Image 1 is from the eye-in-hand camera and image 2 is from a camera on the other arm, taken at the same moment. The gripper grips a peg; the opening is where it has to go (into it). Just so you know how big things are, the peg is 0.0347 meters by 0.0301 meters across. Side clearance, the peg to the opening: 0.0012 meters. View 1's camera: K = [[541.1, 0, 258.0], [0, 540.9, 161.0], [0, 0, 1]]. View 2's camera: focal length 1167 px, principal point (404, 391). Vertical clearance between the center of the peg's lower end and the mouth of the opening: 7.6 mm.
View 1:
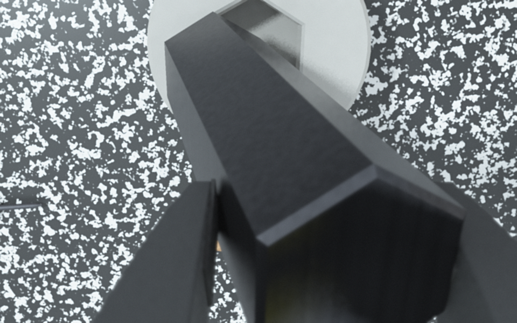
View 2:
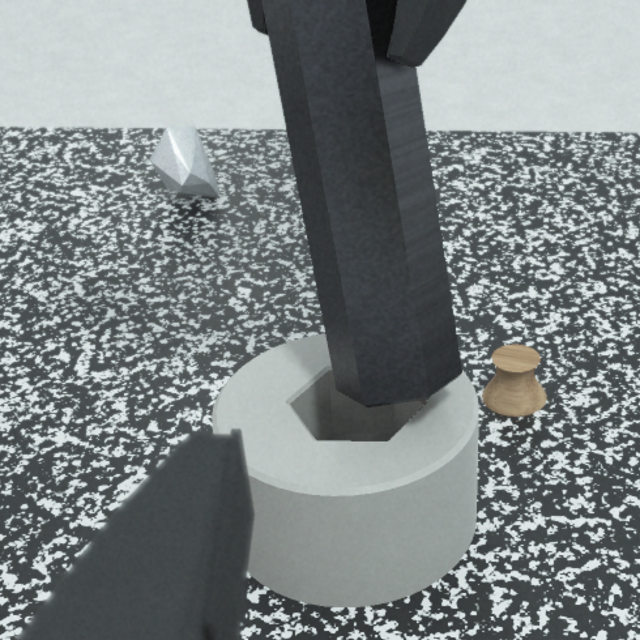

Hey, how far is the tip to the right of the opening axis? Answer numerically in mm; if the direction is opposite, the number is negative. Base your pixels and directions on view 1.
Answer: -12.0
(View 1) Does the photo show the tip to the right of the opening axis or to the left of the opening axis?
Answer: left
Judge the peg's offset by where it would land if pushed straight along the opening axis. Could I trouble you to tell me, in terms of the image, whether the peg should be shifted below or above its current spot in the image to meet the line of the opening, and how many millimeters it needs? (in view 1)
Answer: Above, 3.7 mm
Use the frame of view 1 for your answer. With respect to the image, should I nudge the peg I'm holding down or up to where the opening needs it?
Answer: up
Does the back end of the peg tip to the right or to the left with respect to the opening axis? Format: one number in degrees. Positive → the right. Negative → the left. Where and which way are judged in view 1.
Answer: +15
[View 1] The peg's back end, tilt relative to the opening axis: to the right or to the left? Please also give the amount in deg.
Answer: right, 15°
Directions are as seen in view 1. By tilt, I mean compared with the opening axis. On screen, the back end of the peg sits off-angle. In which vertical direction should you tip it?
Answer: Up
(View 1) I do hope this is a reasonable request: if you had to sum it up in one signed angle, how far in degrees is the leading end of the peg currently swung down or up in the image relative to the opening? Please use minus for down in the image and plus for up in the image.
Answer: +10°
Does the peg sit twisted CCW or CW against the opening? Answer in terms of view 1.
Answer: It sits twisted 2° CCW.
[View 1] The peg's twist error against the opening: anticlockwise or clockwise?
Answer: The twist error is anticlockwise.
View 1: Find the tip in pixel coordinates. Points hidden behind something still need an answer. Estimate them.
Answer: (213, 66)
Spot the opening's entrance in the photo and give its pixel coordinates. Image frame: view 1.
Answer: (251, 53)
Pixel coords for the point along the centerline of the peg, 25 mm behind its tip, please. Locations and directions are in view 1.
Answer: (229, 90)
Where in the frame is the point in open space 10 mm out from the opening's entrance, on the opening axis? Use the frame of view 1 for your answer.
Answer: (250, 55)
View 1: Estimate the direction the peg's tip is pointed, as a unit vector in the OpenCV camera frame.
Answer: [-0.26, -0.42, 0.87]
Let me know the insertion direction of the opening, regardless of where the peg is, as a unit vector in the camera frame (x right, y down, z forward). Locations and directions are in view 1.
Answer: [0.01, -0.26, 0.97]
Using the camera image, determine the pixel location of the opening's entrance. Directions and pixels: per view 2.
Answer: (356, 401)
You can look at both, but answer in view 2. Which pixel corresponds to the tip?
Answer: (399, 385)
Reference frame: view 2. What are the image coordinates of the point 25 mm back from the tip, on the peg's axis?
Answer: (384, 297)
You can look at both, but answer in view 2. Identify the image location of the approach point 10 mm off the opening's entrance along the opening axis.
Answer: (354, 372)
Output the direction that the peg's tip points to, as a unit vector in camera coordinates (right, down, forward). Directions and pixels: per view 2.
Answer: [0.16, 0.93, 0.34]
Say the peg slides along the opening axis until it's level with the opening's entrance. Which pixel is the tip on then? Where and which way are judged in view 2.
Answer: (400, 407)
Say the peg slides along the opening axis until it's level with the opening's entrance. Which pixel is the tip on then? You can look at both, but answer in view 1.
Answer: (215, 64)
